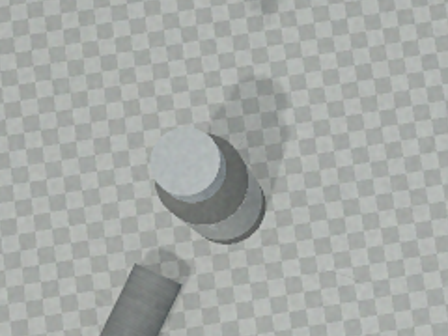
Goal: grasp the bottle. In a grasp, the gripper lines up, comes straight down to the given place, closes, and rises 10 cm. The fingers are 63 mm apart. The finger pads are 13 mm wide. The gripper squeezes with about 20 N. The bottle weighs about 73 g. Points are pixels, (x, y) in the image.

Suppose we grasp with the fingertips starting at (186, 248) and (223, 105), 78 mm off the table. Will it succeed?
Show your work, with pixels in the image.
Way in: clear.
The fingers overlap it by 20 mm from their tips.
Width at the pads: 29 mm
Once gripped, the pads press on it about 25° from head-on.
Weight: about 73 g
Center of mass: (210, 188), 4 mm horizontally from the middle of where it's gripped
The pads can hold that.
Answer: Yes
